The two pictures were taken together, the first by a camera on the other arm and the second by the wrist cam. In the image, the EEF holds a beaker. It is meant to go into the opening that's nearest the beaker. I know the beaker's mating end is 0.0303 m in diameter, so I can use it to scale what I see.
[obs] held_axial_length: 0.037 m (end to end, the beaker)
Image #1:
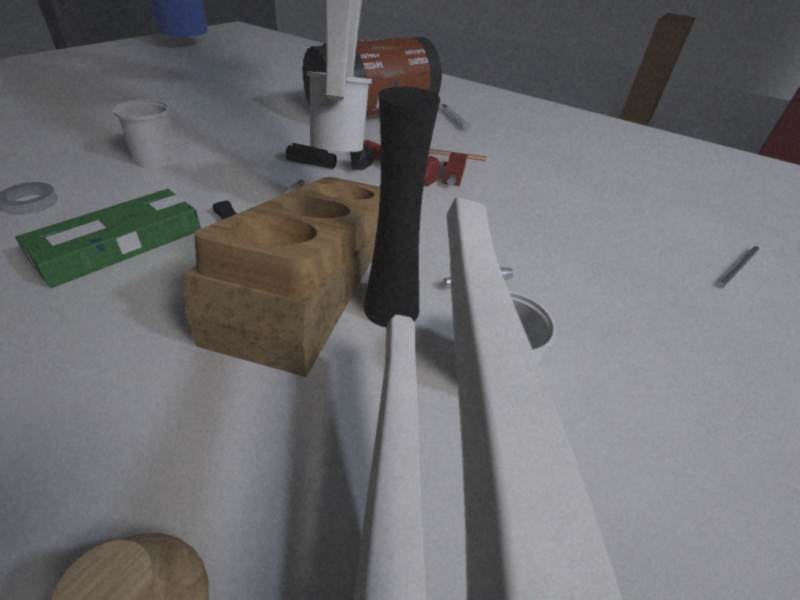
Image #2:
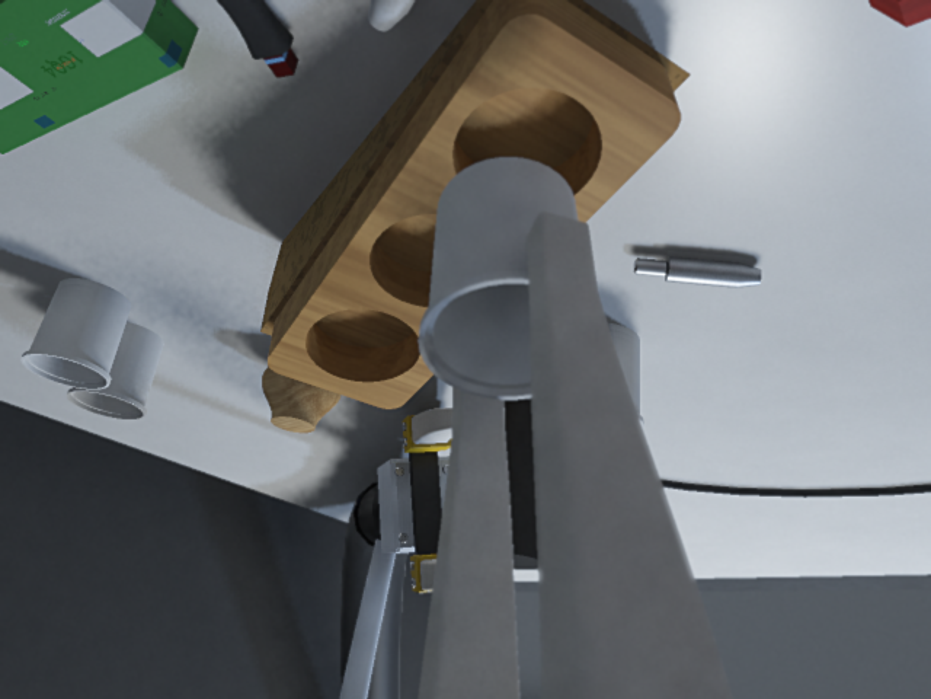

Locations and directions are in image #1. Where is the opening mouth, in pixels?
(344, 191)
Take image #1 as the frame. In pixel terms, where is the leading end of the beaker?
(336, 146)
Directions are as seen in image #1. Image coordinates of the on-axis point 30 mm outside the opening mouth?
(349, 139)
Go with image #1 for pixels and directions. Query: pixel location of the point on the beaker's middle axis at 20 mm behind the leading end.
(338, 109)
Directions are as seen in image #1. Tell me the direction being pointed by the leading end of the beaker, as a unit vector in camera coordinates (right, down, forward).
[-0.11, 0.89, 0.45]
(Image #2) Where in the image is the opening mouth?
(527, 154)
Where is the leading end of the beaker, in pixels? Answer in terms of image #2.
(506, 214)
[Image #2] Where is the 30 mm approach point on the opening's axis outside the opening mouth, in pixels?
(537, 239)
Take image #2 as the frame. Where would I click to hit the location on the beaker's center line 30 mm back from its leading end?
(510, 316)
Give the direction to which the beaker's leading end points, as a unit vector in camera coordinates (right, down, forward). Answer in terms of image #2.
[0.01, -0.77, 0.64]
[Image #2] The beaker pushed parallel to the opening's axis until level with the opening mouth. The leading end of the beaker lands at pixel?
(500, 145)
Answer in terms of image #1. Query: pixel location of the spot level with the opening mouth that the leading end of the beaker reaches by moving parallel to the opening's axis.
(333, 189)
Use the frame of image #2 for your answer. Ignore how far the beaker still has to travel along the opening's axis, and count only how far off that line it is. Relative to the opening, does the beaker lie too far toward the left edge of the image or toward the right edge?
It lies too far toward the left edge.
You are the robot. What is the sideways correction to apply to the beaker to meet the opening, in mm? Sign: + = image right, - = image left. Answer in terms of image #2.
+6 mm
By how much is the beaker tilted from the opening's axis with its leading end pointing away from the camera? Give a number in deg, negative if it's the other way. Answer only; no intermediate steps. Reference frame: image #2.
1
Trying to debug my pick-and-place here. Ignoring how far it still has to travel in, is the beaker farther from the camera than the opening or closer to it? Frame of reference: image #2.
Closer
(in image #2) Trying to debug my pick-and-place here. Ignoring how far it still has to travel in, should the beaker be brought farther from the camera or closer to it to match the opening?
Farther
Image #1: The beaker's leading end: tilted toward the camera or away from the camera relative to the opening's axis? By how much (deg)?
0°
